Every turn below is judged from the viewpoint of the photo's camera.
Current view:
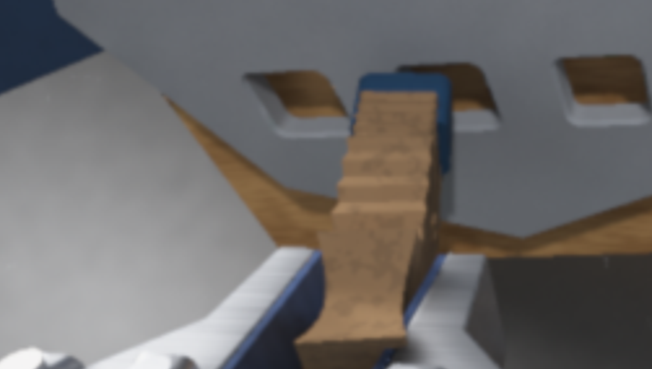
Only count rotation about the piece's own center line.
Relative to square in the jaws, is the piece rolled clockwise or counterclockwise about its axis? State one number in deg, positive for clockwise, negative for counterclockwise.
15
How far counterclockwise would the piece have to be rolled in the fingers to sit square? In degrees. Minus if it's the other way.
15
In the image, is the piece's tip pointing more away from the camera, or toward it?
away
